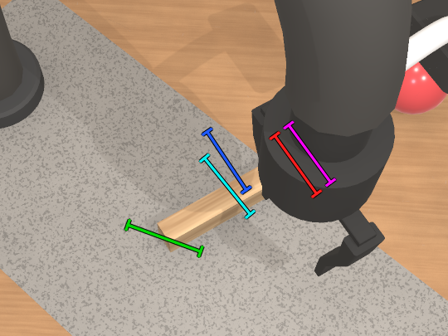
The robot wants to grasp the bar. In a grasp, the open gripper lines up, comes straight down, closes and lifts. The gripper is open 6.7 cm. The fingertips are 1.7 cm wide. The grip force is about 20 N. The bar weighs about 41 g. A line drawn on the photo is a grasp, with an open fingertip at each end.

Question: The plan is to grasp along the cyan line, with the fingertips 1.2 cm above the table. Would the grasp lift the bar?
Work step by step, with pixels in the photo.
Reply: Open fingertips: [204, 158] and [250, 214]
Way in: clear.
The fingers overlap it by 1.3 cm from their tips.
Width at the pads: 2.0 cm
Once gripped, the pads press on it head-on.
Weight: about 41 g
Center of mass: [230, 200], 0.6 cm horizontally from the middle of where it's gripped
The pads can hold that.
Answer: Yes.
